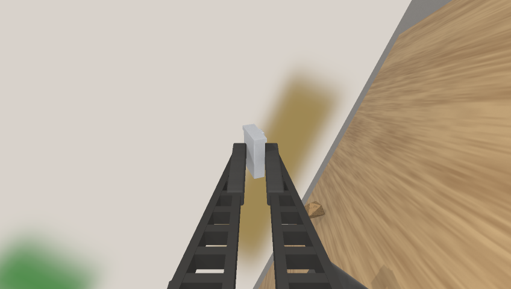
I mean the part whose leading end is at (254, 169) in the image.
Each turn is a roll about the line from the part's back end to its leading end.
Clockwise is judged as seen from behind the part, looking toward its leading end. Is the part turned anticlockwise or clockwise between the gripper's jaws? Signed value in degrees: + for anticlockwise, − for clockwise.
+20
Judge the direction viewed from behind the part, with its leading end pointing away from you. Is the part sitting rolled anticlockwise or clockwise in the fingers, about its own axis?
Anticlockwise
